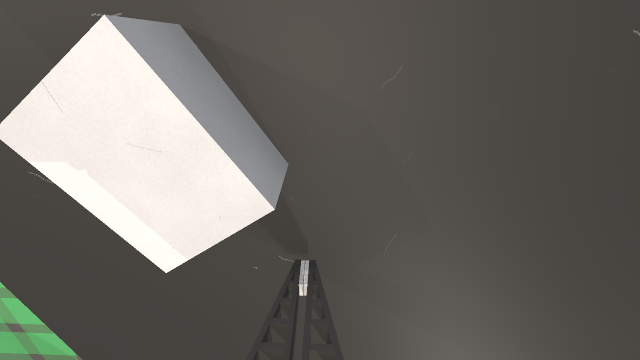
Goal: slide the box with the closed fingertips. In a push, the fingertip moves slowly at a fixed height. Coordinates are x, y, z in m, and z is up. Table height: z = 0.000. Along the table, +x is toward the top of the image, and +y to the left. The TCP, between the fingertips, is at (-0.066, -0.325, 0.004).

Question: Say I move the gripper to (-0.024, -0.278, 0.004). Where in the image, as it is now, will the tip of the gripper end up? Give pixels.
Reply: (202, 197)

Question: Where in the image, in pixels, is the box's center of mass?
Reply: (172, 151)

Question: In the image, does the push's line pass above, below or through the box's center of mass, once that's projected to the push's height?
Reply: Below it

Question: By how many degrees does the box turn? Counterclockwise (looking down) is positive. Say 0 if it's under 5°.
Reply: -22
